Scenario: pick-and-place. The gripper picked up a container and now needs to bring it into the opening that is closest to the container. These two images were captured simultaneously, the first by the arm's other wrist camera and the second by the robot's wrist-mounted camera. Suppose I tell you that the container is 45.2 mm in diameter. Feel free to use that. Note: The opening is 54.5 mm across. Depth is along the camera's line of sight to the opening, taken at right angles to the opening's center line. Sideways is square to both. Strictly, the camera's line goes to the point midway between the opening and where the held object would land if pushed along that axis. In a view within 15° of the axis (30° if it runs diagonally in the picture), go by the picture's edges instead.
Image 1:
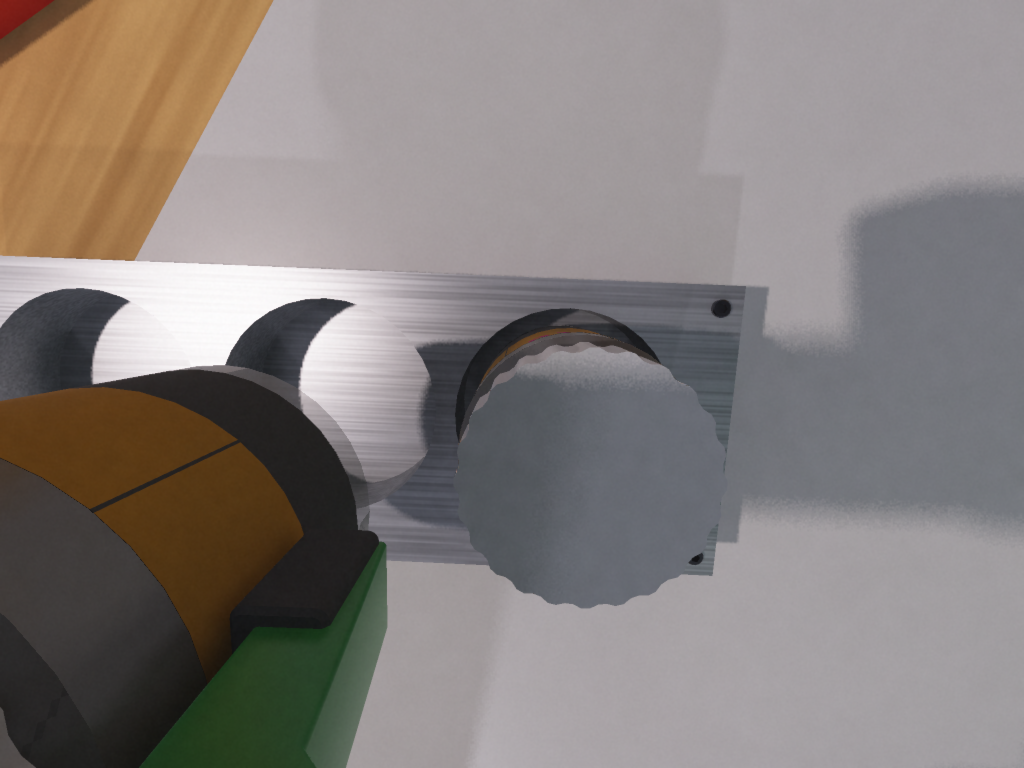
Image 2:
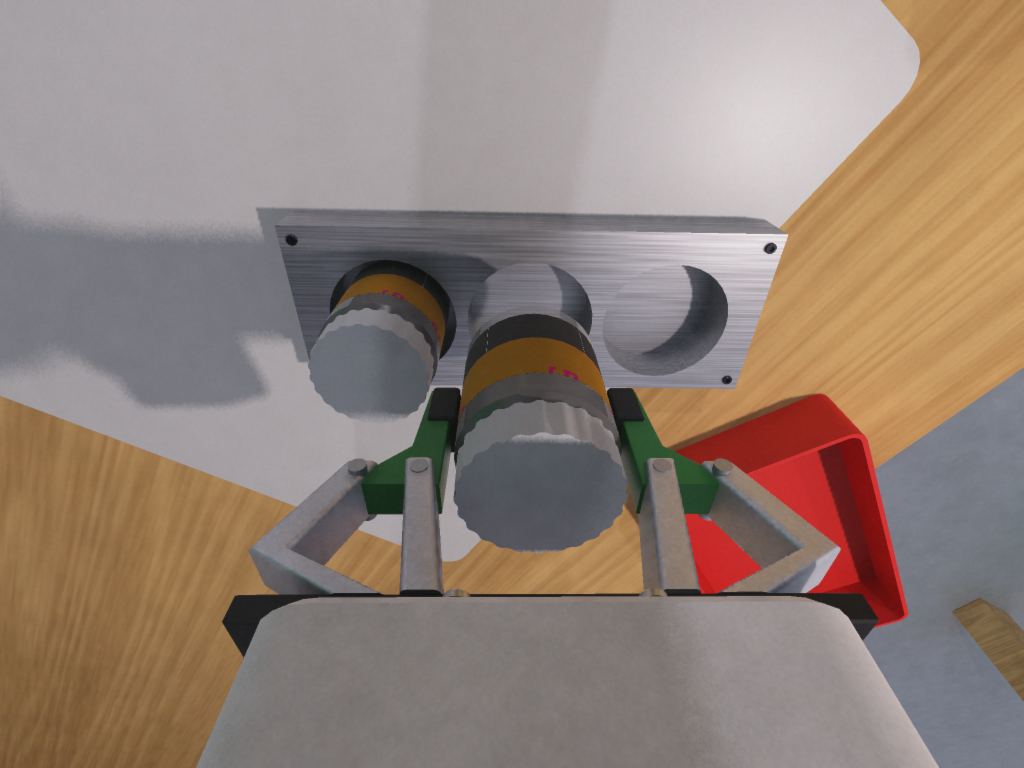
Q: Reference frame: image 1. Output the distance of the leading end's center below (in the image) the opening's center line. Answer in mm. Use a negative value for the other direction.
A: 6
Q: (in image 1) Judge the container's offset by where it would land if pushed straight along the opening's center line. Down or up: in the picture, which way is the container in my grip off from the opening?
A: down
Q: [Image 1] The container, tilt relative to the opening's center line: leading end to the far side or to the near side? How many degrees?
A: 0 degrees
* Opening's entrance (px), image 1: (327, 408)
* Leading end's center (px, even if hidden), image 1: (237, 499)
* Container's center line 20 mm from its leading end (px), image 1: (143, 562)
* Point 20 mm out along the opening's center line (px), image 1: (289, 428)
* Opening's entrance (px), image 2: (529, 322)
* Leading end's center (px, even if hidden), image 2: (530, 361)
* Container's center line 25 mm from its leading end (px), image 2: (533, 403)
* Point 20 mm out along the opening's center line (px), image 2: (531, 345)
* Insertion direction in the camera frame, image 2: [-0.01, -0.57, 0.82]
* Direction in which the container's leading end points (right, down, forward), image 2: [-0.01, -0.57, 0.82]
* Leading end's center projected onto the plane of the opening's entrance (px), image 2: (526, 309)
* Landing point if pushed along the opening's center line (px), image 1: (335, 433)
